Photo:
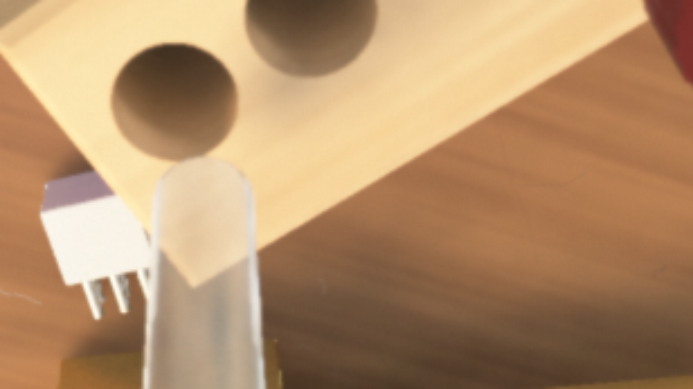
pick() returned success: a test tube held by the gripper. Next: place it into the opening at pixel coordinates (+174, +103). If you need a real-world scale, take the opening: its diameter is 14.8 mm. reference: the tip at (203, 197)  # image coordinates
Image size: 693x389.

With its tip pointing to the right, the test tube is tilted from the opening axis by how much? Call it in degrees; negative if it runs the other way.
0

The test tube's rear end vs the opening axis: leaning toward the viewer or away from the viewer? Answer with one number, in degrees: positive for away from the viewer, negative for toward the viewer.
0

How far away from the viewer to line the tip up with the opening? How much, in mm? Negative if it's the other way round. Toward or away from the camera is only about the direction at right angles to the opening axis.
-6.0

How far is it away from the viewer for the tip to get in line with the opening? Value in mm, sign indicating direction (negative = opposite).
-6.0

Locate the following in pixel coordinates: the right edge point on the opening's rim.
(239, 104)

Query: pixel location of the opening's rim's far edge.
(174, 161)

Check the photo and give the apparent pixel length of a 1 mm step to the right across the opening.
8.7

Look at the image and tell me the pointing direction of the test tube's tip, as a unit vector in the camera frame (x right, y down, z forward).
[0.00, -0.63, 0.78]

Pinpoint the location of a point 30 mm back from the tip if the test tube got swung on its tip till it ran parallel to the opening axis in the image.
(203, 352)

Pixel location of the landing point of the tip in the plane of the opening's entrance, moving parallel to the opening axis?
(203, 151)
